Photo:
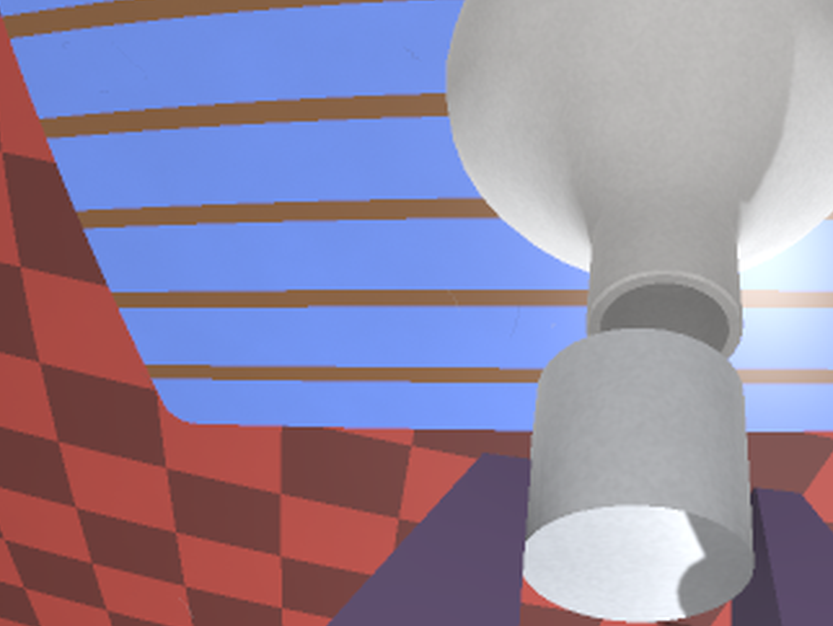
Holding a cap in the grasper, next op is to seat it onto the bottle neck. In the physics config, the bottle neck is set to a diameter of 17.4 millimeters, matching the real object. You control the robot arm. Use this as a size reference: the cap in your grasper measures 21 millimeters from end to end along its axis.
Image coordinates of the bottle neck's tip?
[664, 331]
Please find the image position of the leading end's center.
[640, 397]
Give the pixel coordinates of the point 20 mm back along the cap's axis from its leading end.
[636, 557]
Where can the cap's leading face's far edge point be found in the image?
[640, 457]
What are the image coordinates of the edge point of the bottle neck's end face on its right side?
[743, 332]
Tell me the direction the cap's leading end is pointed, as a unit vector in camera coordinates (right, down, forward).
[0.00, -0.74, 0.67]
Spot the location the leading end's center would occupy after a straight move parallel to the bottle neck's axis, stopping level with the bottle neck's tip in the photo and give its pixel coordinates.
[641, 353]
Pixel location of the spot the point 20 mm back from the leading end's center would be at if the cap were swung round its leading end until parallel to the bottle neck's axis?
[637, 553]
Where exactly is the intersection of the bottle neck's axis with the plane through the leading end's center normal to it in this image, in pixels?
[664, 375]
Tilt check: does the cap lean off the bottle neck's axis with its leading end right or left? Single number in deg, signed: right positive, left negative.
0
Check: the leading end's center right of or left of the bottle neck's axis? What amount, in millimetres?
left, 2.6 mm
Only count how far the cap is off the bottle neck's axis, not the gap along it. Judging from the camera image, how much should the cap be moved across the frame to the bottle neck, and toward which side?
2.6 mm toward the right
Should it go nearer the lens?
Yes
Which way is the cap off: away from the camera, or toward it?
away
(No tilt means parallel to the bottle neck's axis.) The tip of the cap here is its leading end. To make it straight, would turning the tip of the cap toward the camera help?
No
